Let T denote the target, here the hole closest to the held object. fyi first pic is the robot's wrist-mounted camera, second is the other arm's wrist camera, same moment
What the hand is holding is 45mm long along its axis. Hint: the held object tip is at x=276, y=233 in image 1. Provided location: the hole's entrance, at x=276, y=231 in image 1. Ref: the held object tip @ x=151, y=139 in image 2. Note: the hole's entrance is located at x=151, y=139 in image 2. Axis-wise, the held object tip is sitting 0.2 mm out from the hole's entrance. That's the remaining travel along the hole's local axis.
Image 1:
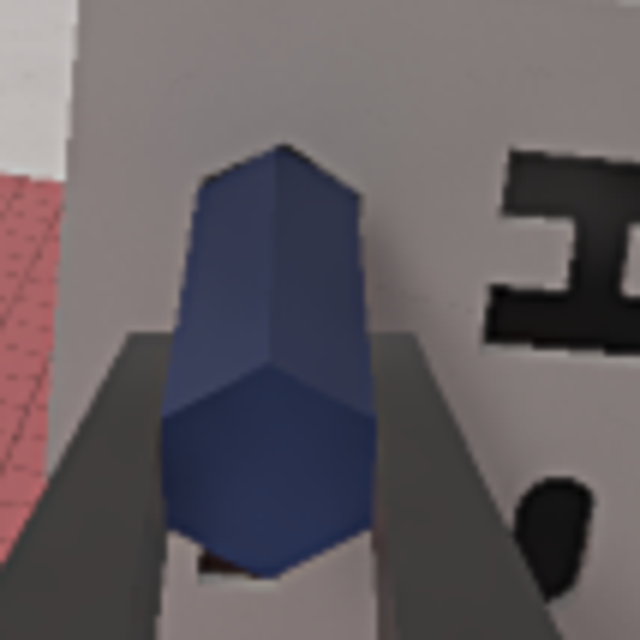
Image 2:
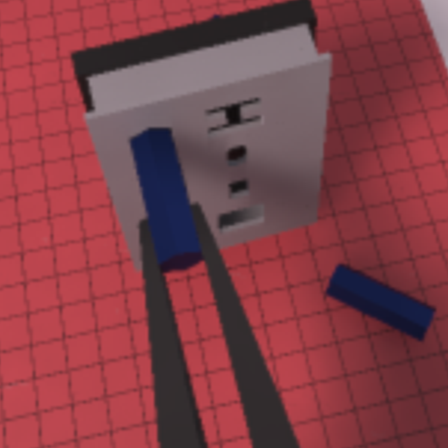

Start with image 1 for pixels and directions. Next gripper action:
Turn the held object 6 degrees clockwise, as seen from its back end. Then push it straight in.
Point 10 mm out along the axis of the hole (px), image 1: x=275, y=275
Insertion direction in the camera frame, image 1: [0.00, -0.25, 0.97]
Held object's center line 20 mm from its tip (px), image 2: x=164, y=192
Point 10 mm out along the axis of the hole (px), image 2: x=158, y=165
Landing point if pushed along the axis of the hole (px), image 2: x=151, y=139
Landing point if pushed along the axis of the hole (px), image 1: x=276, y=232
